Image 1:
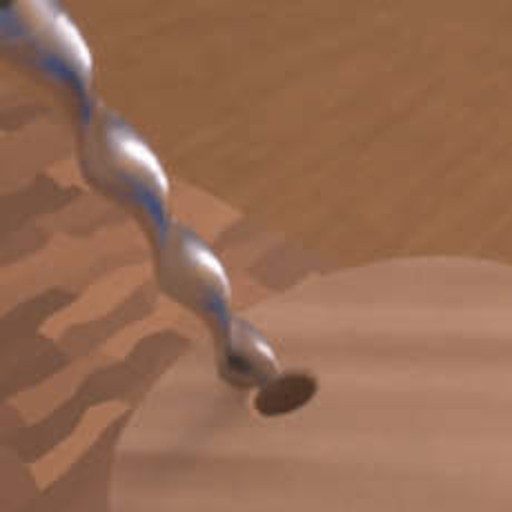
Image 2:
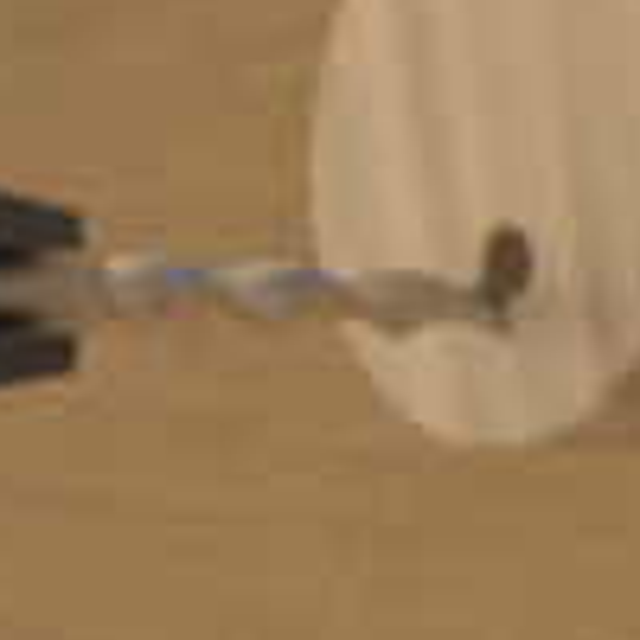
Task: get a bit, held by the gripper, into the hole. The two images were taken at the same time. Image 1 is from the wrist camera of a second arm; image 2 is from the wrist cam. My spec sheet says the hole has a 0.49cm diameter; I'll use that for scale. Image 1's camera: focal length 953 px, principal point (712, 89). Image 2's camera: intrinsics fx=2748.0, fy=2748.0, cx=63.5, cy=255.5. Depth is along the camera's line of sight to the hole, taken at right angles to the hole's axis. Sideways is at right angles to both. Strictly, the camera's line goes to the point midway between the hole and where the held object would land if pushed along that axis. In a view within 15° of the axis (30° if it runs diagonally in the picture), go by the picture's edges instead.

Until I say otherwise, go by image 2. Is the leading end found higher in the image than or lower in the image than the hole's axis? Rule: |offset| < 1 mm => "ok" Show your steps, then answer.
Leading end at (495, 308), hole at (504, 263)
Gap along the axis ≈ 0.4 mm
Pushed straight in, it lands at (501, 308)
Its miss has a component of 45.4 px toward the bottom of the picture
Scale that way ≈ 15.48 px/mm
Offset = 45.4 / 15.48 = 2.9 mm
=> Lower
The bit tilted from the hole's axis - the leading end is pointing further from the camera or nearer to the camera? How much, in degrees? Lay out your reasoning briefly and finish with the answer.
Leading end at (495, 308)
30 mm back along its center line: (174, 296)
If it were straight, that would be at (99, 293)
The difference has a component of 63.8 px nearer to the camera
At about 9.18 px/mm, that's 63.8 / 9.18 = 6.9 mm
Its back end leans asin(6.9 / 30) = 13° that way, so its leading end points further from the camera
=> 13° further
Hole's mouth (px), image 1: (283, 391)
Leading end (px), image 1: (256, 378)
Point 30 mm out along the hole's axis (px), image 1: (196, 68)
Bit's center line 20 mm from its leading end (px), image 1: (150, 215)
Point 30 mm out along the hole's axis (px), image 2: (108, 244)
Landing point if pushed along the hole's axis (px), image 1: (257, 382)
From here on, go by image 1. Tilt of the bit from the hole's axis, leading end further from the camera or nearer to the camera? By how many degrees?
9° further
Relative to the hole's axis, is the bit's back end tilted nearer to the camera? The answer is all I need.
Yes
